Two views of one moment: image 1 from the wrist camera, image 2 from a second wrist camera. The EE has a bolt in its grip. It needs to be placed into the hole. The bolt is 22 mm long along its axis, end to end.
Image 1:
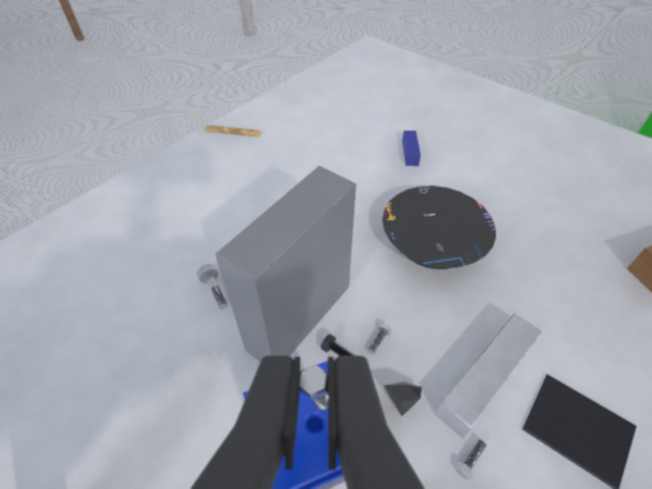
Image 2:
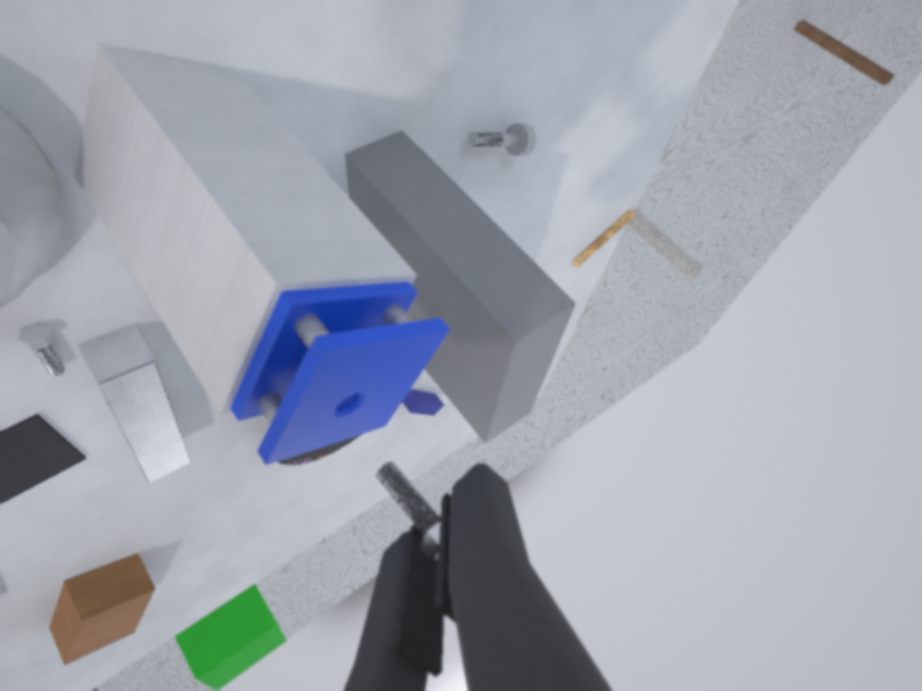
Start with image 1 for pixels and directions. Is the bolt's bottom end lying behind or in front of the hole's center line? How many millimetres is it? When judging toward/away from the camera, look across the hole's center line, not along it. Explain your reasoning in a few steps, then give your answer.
Image 1: tip at (322, 401), hole at (314, 422)
Image 2: tip at (384, 469), hole at (349, 405)
Let g be the gap along the axis, d the offset away from image 1's camera, and s the offset to the right in image 1
s ≈ 2.8 mm
In image 1 it looks 5.8 mm out along the axis: 0.31 g + 0.95 d - 0.03 s = 5.8
In image 2 it looks 15.2 mm out along the axis: 0.91 g + 0.36 d + 0.19 s = 15.2
Solving: g = 15.7 mm, d = 1.1 mm
So: 1.1 mm behind
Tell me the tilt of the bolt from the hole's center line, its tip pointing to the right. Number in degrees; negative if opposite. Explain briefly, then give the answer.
Tip at (322, 401)
20 mm back along its center line: (313, 381)
If it were straight, that would be at (321, 375)
The difference has a component of 8.6 px to the left
At about 3.61 px/mm, that's 8.6 / 3.61 = 2.4 mm
Its rear end leans asin(2.4 / 20) = 7° that way, so its tip points to the right
So: 7
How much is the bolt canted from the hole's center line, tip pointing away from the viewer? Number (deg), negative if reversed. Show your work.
Tip at (322, 401)
20 mm back along its center line: (313, 381)
If it were straight, that would be at (321, 375)
The difference has a component of 5.7 px toward the viewer
At about 3.48 px/mm, that's 5.7 / 3.48 = 1.6 mm
Its rear end leans asin(1.6 / 20) = 5° that way, so its tip points away from the viewer
So: 5
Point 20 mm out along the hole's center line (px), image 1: (313, 400)
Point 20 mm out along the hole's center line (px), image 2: (401, 476)
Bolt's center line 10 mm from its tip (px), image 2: (413, 503)
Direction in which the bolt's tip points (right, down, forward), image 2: [-0.64, -0.60, 0.48]
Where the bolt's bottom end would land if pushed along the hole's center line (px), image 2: (344, 413)
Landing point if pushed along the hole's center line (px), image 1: (322, 418)
